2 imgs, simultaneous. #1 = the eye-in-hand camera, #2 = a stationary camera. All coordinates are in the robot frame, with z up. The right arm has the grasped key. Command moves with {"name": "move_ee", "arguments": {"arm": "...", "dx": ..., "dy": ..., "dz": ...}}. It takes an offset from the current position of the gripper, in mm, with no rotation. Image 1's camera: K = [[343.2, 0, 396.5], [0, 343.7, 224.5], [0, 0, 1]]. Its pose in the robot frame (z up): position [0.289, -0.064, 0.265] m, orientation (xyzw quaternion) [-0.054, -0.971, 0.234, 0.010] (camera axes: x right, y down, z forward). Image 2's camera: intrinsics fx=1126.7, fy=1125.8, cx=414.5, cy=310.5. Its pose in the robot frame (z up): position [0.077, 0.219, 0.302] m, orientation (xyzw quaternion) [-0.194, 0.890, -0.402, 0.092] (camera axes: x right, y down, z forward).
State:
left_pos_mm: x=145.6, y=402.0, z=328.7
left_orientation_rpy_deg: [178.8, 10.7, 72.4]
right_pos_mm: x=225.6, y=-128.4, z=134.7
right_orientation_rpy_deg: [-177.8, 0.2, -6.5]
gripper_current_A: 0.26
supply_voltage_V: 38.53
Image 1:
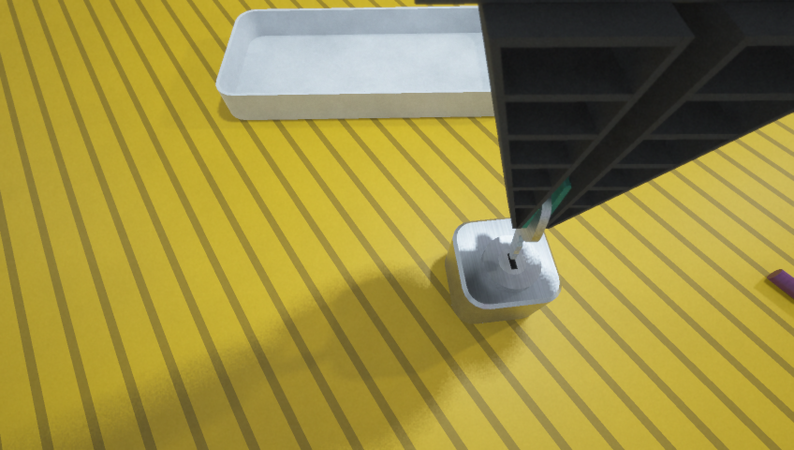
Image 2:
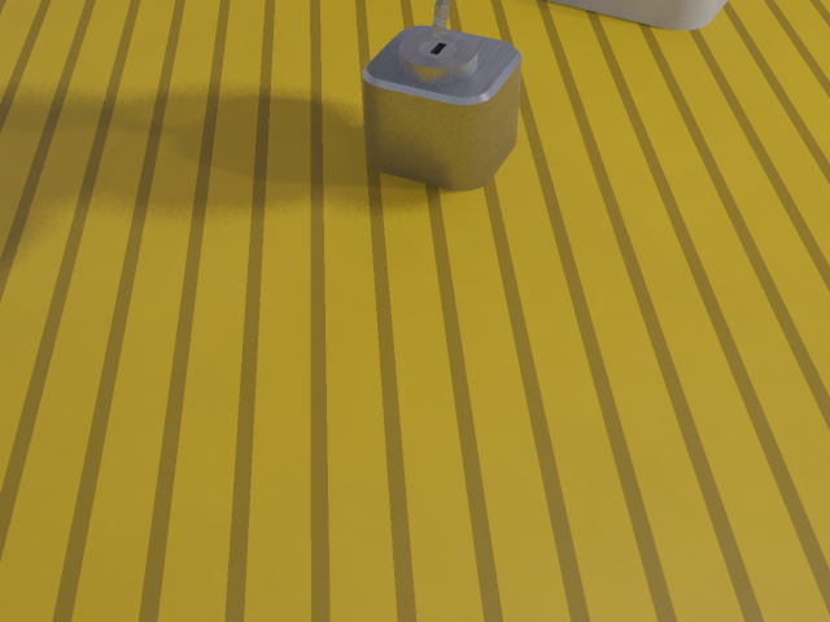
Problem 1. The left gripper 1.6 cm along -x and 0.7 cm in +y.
{"name": "move_ee", "arguments": {"arm": "left", "dx": -16.0, "dy": 7.0, "dz": 0.0}}
